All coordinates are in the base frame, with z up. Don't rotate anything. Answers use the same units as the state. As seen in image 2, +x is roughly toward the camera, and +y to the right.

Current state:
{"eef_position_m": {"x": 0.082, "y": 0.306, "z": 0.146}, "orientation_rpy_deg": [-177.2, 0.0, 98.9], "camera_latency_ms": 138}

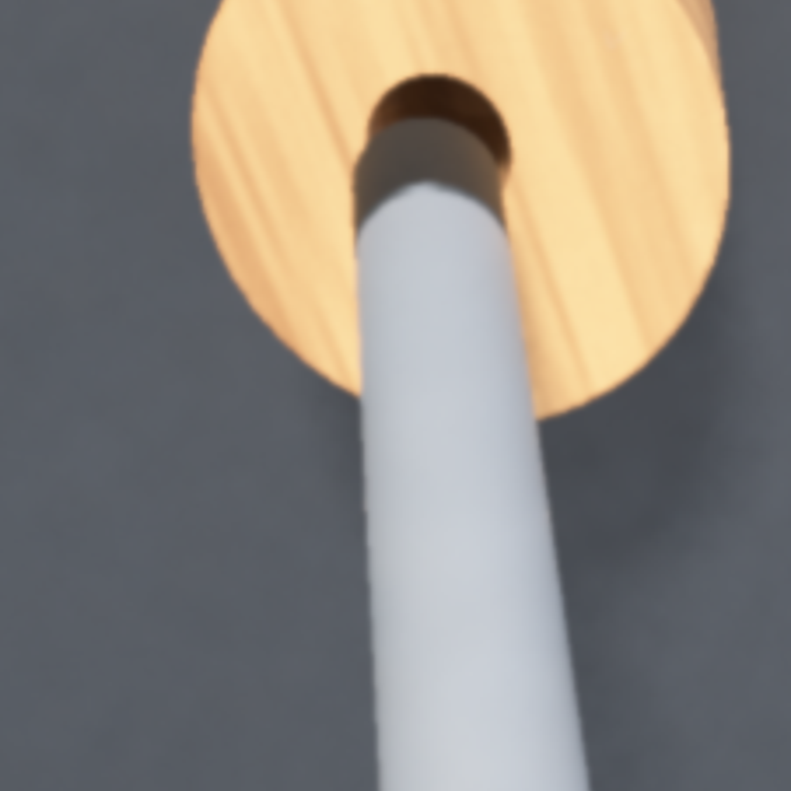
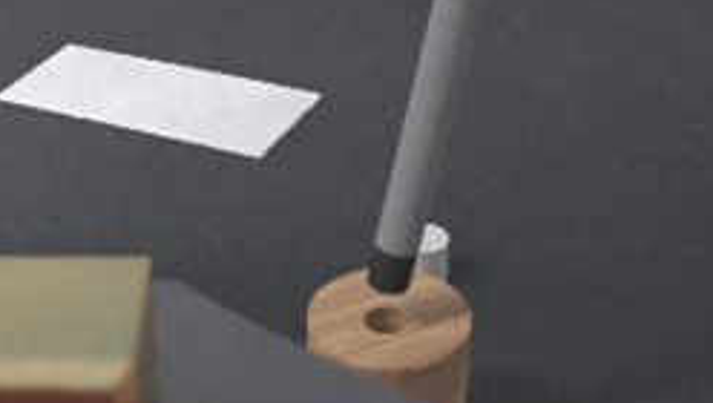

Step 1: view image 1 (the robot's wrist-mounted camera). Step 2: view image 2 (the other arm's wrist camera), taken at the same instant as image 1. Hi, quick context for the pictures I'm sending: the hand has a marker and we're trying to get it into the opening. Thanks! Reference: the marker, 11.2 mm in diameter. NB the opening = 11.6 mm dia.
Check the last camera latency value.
138 ms
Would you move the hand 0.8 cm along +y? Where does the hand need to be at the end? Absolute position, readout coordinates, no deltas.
{"x": 0.082, "y": 0.314, "z": 0.146}
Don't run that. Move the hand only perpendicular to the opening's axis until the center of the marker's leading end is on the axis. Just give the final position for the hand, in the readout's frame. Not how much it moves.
{"x": 0.082, "y": 0.306, "z": 0.146}
